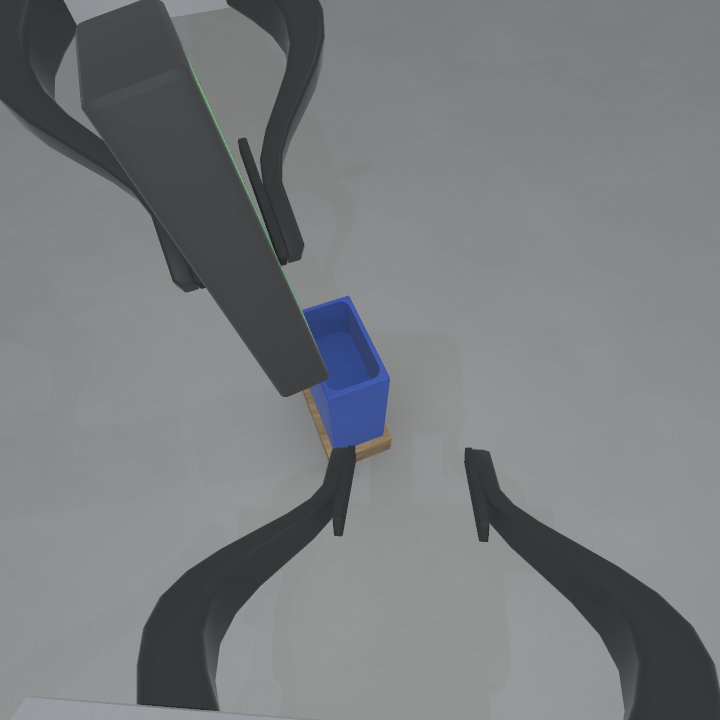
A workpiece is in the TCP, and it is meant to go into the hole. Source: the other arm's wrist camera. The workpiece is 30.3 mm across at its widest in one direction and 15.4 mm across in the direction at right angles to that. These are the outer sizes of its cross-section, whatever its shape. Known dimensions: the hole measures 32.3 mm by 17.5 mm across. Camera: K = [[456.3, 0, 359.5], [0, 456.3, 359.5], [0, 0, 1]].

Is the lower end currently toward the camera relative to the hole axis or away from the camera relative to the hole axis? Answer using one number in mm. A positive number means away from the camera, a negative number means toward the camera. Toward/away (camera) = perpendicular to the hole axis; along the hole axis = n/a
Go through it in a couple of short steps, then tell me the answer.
Lower end at [292, 351], hole at [338, 343]
Gap along the axis ≈ 5.1 mm
Pushed straight in, it lands at [294, 359]
Its miss has a component of 9.8 px toward the camera
Scale that way ≈ 2.62 px/mm
Offset = 9.8 / 2.62 = 3.7 mm
Answer: -3.7
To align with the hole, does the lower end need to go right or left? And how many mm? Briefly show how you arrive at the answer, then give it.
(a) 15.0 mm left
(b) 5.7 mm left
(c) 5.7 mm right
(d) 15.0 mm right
Lower end at [292, 351], hole at [338, 343]
Gap along the axis ≈ 5.1 mm
Pushed straight in, it lands at [294, 359]
Its miss has a component of 46.7 px left
Scale that way ≈ 3.12 px/mm
Offset = 46.7 / 3.12 = 15.0 mm
Answer: d
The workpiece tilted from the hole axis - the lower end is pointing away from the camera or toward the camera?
Toward
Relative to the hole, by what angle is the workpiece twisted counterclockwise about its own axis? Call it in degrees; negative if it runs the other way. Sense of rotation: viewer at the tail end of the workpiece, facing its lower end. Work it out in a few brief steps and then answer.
Across its lower end, its midline runs from [271, 360] to [312, 342]
Matched to the hole, that would run from [271, 360] to [312, 342]
So it's rolled about 0°
Answer: 0
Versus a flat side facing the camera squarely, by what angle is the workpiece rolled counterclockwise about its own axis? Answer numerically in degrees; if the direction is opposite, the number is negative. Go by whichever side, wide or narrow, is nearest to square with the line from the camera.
-6
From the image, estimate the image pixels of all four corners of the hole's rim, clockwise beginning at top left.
[298, 314], [346, 299], [383, 375], [330, 393]
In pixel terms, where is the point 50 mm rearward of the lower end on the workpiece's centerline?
[225, 228]
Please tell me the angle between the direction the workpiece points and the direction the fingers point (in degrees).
62°
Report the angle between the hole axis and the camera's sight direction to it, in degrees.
33°
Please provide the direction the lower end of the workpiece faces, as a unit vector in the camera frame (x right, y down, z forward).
[0.17, 0.51, 0.84]
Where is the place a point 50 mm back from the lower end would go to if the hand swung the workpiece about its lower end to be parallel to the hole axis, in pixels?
[262, 226]
